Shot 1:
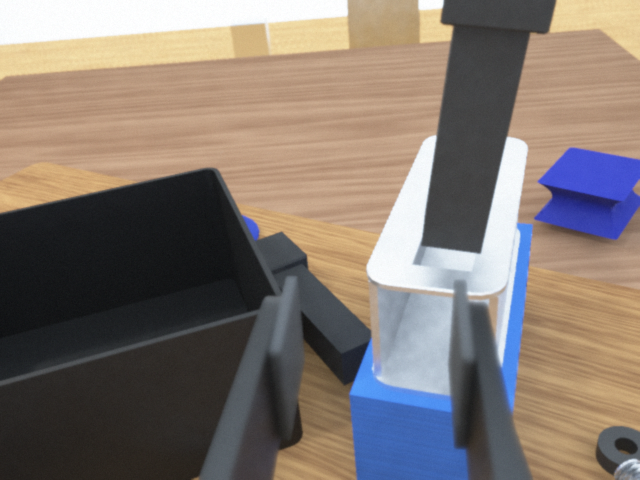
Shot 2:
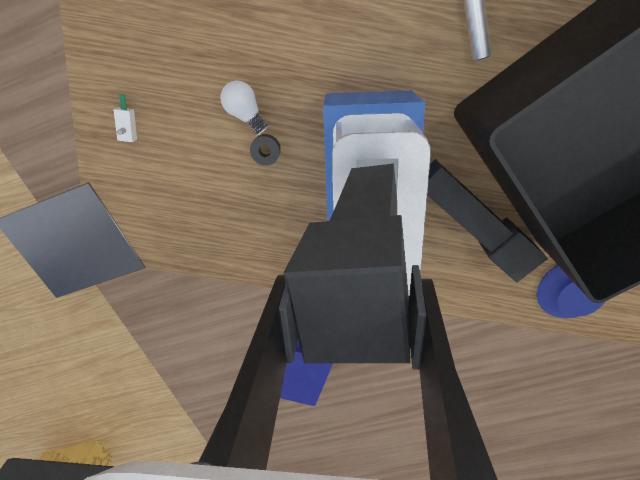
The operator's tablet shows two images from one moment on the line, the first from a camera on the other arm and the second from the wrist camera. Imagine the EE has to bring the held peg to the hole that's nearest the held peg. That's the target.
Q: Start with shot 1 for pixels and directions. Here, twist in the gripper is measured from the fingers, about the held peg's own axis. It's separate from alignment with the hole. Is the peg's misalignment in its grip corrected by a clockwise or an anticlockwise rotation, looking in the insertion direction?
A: Clockwise
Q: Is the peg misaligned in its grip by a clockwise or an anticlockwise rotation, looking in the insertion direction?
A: Anticlockwise
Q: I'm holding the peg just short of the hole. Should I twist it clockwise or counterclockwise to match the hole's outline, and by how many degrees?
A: Clockwise, 7 degrees.
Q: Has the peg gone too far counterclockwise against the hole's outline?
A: Yes
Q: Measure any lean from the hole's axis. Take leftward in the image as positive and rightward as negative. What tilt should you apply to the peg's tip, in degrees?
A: -7°
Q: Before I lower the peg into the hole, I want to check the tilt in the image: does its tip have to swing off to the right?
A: Yes
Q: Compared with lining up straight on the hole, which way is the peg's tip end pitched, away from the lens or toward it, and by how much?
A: Away from the lens, 4°
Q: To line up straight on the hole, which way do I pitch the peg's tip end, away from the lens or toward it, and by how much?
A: Toward the lens, 4°
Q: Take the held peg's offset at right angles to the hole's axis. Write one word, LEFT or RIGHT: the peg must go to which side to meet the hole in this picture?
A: LEFT
